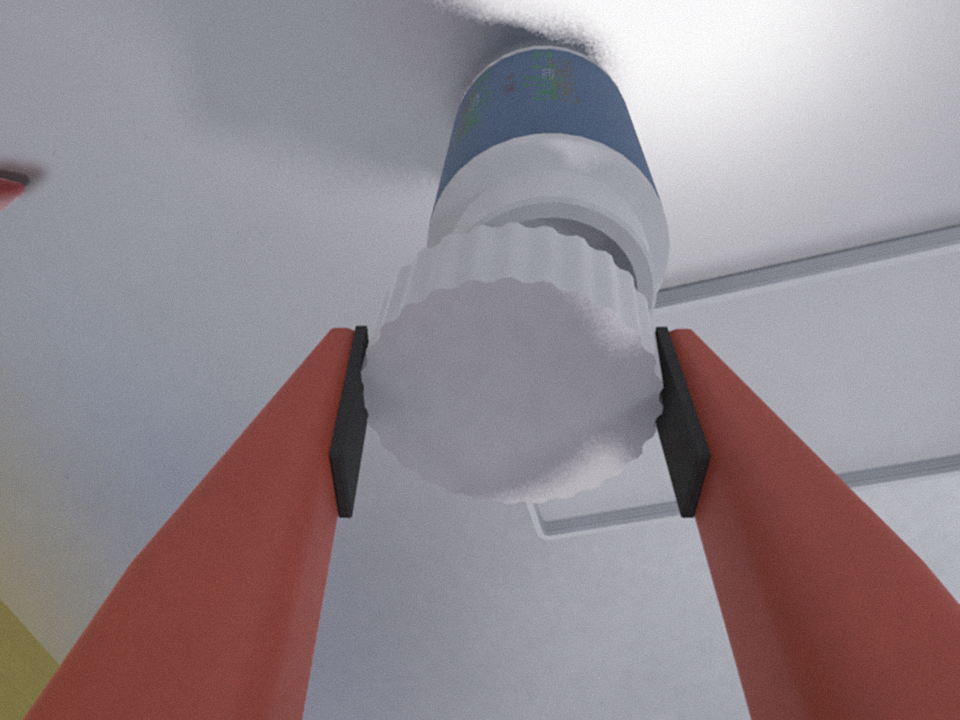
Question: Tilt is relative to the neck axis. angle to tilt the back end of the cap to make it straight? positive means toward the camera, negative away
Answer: +4°
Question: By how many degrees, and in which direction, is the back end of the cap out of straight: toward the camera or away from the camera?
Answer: 4°, away from the camera
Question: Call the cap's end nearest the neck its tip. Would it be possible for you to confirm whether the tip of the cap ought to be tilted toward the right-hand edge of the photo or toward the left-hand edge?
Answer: It ought to be tilted toward the left-hand edge.
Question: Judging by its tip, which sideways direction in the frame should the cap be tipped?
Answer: Left
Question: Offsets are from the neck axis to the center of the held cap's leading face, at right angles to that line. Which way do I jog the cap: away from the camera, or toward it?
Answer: away
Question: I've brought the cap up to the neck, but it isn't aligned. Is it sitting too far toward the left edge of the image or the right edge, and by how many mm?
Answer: The left edge, 6.8 mm
